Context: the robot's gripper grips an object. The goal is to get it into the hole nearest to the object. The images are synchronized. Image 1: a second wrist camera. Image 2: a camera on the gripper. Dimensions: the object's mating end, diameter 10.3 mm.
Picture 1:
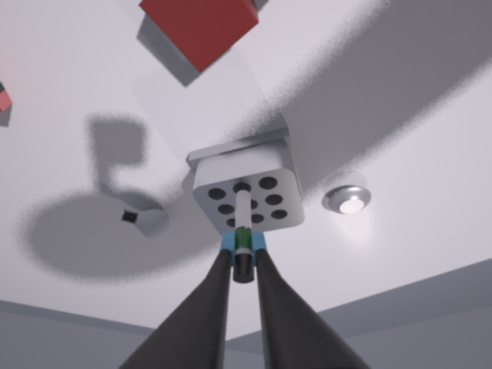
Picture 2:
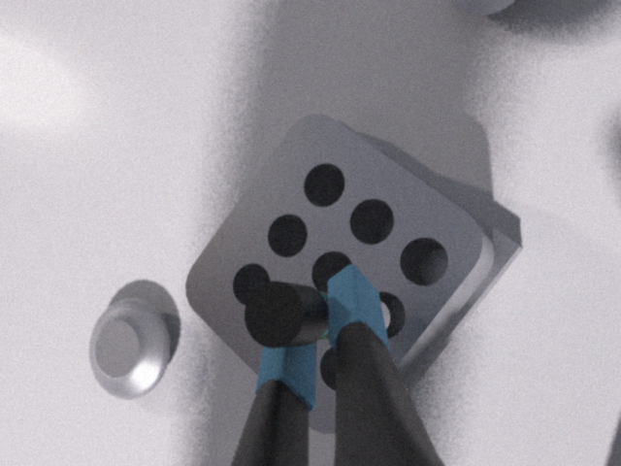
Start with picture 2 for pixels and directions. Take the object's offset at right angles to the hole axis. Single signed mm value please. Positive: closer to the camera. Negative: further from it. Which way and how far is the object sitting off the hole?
-1
